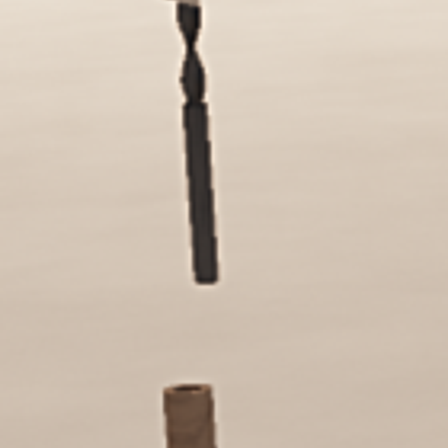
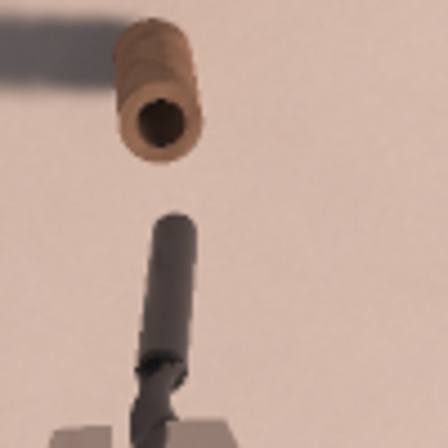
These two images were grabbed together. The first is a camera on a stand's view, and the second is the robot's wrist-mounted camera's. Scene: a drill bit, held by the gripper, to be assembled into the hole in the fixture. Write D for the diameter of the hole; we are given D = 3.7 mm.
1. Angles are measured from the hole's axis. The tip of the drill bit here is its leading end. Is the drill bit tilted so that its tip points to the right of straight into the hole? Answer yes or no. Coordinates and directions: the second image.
yes
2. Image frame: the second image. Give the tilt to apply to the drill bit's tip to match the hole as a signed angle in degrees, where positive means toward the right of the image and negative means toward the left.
-5°
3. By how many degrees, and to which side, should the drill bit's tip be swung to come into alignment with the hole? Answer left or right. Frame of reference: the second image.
5 degrees, left
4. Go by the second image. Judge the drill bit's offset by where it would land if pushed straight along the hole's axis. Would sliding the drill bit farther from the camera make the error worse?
Yes
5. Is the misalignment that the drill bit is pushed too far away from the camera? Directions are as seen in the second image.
Yes
